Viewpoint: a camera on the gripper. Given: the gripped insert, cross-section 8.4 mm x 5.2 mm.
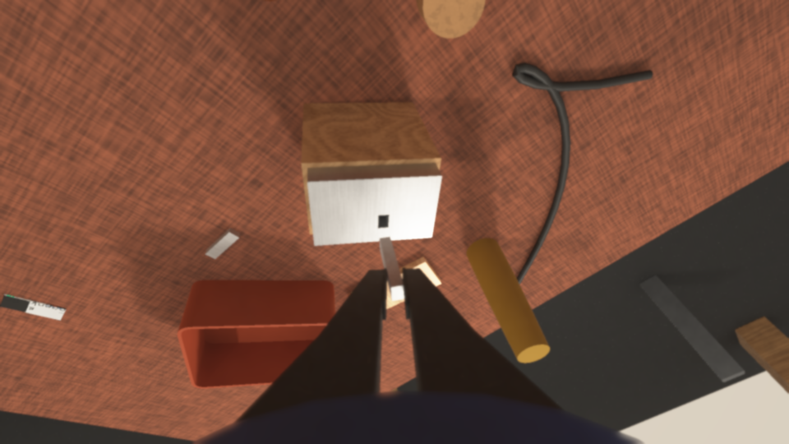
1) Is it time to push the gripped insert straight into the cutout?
Not yet. Twist the gripped insert 5 degrees clockwise, as seen from its tail end. Shift the gripped insert 1.6 mm right and 3.6 mm farther from the camera. Then push it straight in.
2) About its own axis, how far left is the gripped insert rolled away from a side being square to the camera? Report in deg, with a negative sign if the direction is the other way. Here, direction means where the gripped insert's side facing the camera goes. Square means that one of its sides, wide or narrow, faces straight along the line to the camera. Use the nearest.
-8
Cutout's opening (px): [383, 221]
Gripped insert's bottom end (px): [385, 243]
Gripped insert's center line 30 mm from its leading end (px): [397, 292]
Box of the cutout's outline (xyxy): [378, 214, 389, 228]
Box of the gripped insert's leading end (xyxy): [379, 236, 390, 251]
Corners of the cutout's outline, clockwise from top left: [378, 215], [389, 214], [388, 227], [378, 228]
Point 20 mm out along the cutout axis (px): [389, 248]
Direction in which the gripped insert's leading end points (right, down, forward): [-0.19, -0.62, 0.76]
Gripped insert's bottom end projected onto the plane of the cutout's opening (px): [379, 217]
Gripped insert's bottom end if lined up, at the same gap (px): [389, 248]
